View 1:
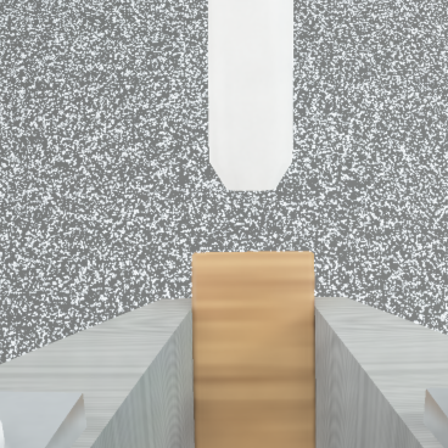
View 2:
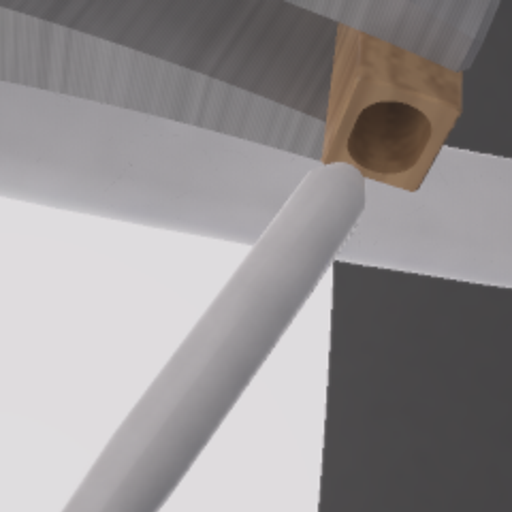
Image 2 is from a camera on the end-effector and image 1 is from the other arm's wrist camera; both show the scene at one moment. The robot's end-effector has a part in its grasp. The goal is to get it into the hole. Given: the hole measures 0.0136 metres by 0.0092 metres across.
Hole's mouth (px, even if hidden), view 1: [252, 256]
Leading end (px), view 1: [250, 188]
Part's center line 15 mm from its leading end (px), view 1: [250, 86]
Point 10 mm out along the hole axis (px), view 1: [252, 192]
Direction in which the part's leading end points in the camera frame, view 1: [0.00, 0.93, 0.36]
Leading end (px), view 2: [344, 184]
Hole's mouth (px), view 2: [388, 138]
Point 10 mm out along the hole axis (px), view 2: [383, 200]
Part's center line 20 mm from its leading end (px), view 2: [263, 297]
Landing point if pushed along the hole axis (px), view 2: [350, 126]
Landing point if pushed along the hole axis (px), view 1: [251, 252]
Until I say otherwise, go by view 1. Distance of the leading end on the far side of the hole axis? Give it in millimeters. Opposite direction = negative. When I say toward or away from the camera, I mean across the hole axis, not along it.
-5
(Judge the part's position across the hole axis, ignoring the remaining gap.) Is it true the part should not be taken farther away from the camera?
No
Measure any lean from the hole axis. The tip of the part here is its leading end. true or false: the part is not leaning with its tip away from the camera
false
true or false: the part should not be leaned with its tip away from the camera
true
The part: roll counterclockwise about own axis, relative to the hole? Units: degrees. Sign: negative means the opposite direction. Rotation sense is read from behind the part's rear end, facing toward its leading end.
0
